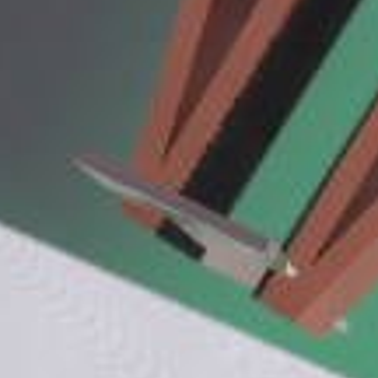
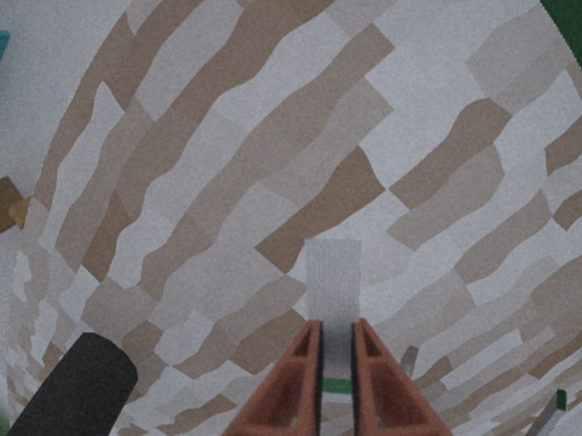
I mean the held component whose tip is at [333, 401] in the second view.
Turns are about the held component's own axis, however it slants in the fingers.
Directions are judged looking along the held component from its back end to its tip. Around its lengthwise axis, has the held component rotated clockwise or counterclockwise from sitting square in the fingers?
clockwise
